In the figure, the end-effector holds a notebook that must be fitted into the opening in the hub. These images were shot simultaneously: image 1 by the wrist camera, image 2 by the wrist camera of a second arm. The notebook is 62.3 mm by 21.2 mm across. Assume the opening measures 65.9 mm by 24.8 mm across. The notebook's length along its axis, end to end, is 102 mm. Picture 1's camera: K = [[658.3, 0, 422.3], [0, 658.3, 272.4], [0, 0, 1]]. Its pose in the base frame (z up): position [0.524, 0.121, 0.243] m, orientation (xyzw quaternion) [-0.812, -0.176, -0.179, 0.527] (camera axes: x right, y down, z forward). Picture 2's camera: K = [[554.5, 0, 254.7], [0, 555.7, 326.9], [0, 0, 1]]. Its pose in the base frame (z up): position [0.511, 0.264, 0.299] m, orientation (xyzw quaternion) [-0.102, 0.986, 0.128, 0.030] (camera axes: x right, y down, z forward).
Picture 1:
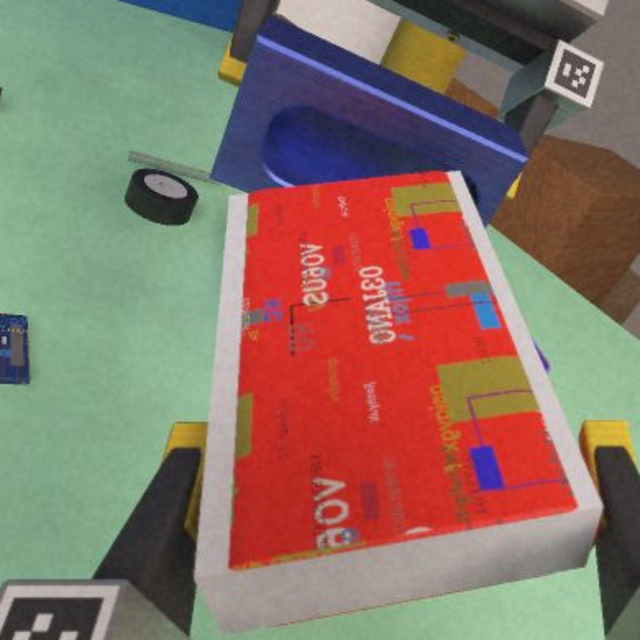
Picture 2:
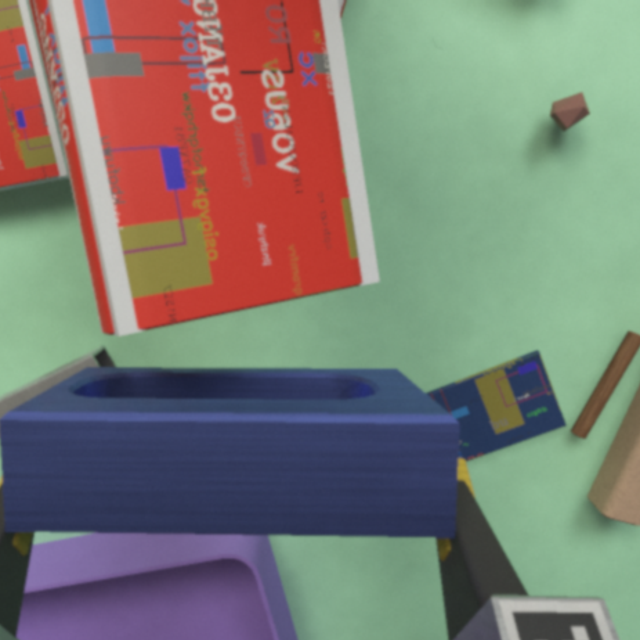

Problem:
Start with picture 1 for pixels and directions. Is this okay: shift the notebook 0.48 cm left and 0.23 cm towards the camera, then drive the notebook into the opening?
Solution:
No. That move goes the wrong way. Swing the notebook's back end 9 degrees left and 3 degrees towards the camera, pivoting on its tip. Turn it 27 degrees clockwise, as seen from its back end. Shift the notebook 0.48 cm right and 0.23 cm towards the camera. Then push it straight in.
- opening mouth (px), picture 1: (373,179)
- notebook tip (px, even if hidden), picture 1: (352,212)
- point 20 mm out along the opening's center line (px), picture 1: (370,212)
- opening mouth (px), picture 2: (224,384)
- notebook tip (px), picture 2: (242,306)
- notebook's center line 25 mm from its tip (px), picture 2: (223,195)
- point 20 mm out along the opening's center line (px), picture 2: (223,294)
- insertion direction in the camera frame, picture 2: [0.00, 0.99, 0.12]
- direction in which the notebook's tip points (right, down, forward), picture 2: [0.17, 0.98, 0.11]
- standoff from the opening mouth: 1.70 cm
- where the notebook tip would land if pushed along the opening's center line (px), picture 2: (243,380)
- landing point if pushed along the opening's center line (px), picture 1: (356,184)
